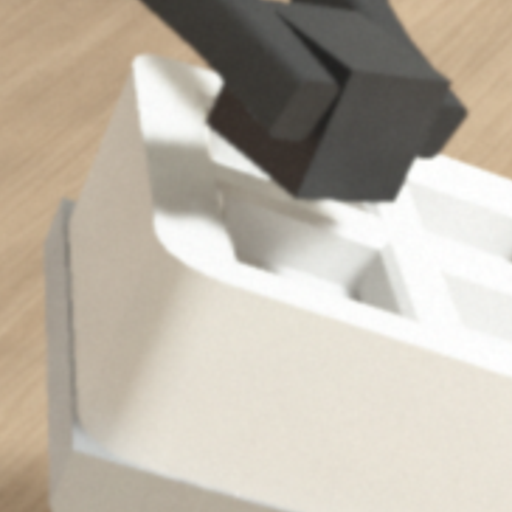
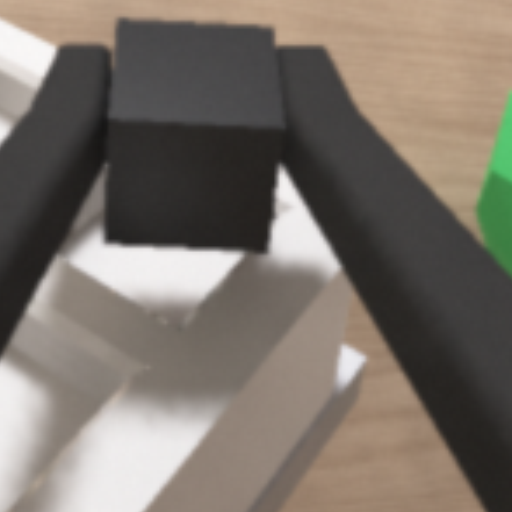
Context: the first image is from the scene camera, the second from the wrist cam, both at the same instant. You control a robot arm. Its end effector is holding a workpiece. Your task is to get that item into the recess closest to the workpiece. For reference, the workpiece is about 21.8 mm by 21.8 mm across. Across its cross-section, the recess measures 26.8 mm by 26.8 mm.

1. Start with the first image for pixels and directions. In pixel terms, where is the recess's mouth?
[315, 249]
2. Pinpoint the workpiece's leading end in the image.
[300, 164]
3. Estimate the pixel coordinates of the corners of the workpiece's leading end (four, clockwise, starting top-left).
[204, 124], [305, 132], [395, 204], [295, 200]
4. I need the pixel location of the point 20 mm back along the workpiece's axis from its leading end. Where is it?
[353, 45]
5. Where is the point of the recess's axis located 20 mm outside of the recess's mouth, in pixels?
[368, 133]
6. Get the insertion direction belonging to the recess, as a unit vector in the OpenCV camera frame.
[-0.42, 0.83, 0.36]
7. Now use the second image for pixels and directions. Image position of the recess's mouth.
[155, 217]
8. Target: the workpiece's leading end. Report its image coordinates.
[185, 192]
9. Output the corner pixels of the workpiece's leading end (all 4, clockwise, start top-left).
[111, 136], [260, 144], [269, 254], [102, 245]
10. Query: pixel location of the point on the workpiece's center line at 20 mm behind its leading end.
[195, 75]
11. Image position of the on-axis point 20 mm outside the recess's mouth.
[162, 109]
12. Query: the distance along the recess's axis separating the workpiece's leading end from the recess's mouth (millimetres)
10.9 mm
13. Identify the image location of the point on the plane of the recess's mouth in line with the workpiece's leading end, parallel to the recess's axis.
[181, 249]
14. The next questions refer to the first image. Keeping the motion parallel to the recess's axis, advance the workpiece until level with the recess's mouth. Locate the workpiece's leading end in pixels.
[272, 227]
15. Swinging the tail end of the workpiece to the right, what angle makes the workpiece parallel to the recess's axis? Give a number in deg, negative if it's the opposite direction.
0
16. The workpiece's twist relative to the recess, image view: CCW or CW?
CCW
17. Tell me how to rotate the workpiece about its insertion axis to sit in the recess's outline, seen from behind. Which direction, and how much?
Clockwise, 35 degrees
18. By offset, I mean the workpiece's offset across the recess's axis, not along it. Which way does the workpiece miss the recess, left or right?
left
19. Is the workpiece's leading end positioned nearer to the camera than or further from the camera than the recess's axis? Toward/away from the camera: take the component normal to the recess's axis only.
further
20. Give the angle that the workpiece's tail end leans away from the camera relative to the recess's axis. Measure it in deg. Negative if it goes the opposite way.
0
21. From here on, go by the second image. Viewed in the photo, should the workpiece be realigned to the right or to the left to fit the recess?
Left
